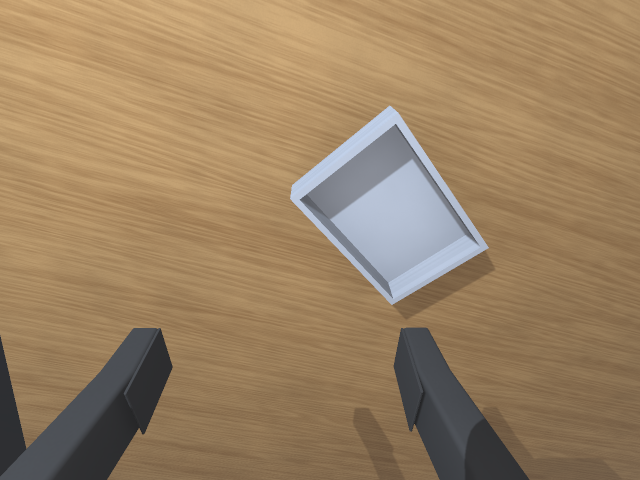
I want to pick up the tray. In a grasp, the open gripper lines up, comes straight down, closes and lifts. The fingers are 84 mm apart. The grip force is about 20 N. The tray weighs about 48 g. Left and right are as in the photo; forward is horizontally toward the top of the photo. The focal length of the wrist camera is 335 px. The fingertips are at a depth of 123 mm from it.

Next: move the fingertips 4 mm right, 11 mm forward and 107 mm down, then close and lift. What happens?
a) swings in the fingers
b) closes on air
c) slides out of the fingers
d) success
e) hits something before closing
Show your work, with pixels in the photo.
Open fingertips: (233, 199) and (368, 200)
Their height above the table: 15 mm
Way in: clear.
The fingers overlap it by 7 mm from their tips.
Width at the pads: 16 mm
Once gripped, the pads press on it about 20° from head-on.
Weight: about 48 g
Center of mass: (389, 214), 59 mm horizontally from the middle of where it's gripped
The pads can hold that.
Answer: d

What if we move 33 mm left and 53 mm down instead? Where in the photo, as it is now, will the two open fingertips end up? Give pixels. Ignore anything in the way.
(140, 264) and (309, 265)

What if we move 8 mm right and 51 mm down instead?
(221, 266) and (390, 267)

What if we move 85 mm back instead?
(207, 466) and (376, 464)

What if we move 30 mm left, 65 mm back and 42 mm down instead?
(168, 369) and (315, 368)
